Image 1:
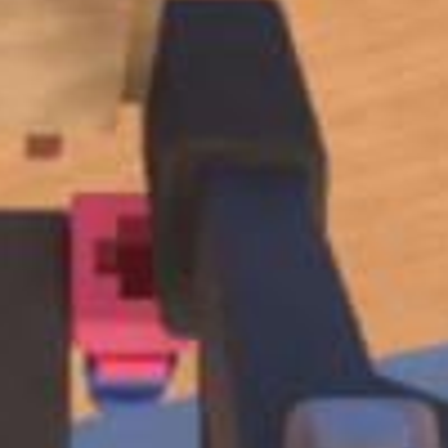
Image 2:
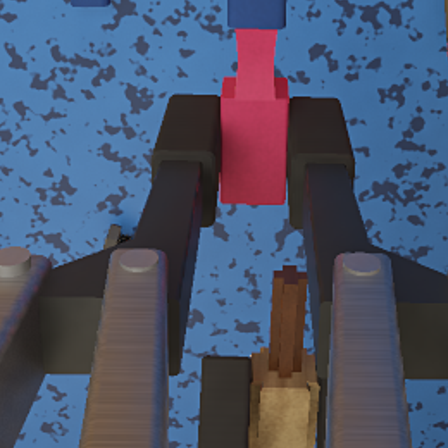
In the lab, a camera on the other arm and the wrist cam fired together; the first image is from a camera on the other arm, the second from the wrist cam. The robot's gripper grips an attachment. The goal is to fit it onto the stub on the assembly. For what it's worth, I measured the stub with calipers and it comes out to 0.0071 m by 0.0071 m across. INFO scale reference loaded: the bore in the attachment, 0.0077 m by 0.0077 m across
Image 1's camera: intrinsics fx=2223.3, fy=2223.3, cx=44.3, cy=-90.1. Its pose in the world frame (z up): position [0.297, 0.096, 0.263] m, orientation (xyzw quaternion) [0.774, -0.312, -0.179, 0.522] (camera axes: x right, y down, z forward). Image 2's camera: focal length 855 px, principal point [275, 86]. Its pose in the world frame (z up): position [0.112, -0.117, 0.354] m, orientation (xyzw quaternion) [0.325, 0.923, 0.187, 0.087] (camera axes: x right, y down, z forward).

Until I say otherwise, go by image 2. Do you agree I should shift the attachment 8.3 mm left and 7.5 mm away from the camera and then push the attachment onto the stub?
No. That move goes the wrong way. Move the attachment 8.3 mm right and 7.5 mm away from the camera. Then slide it straight on.
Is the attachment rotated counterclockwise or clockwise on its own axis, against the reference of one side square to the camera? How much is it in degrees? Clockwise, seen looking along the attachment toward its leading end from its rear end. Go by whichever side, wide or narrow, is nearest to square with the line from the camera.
0 degrees
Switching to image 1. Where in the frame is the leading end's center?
[137, 256]
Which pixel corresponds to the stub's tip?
[43, 117]
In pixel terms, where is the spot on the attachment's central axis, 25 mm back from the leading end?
[131, 296]
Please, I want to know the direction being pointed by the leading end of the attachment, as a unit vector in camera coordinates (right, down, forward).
[-0.02, -0.31, -0.95]
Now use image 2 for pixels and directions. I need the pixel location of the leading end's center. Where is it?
[252, 190]
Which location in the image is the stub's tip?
[290, 274]
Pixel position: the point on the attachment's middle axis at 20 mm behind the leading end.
[255, 91]
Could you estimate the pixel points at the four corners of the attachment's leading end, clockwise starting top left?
[222, 176], [284, 178], [285, 206], [219, 204]
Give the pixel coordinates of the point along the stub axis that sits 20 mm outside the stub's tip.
[295, 188]
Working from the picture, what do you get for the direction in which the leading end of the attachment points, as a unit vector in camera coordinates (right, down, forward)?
[-0.03, 0.95, 0.32]
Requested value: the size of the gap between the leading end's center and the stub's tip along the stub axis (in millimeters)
22.9
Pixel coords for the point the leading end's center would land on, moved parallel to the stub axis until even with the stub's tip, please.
[248, 293]
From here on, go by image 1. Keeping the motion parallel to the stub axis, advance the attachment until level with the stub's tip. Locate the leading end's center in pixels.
[148, 203]
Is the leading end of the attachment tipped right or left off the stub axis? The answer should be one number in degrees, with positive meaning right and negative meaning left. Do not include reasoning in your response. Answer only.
-1
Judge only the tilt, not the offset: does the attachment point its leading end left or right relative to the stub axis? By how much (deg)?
1 degree left
